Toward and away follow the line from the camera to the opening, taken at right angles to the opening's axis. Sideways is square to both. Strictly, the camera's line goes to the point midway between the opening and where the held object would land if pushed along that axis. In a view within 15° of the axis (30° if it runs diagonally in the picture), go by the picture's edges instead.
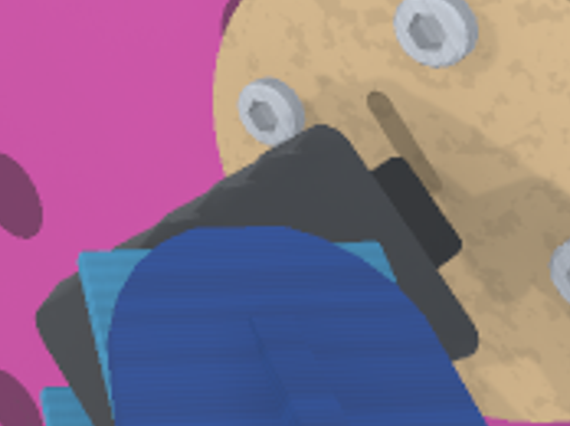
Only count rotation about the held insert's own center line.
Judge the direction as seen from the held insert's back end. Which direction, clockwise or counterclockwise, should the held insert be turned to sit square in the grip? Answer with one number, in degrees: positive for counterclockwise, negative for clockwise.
26
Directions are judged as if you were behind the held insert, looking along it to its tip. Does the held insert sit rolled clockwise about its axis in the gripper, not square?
yes
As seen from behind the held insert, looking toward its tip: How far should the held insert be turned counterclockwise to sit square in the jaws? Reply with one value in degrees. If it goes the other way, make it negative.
26
